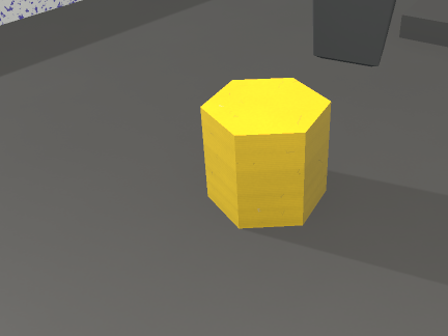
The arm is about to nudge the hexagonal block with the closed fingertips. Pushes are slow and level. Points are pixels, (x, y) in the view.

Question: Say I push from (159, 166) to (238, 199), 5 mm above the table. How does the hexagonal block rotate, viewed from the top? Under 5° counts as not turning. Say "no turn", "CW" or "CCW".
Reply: CCW
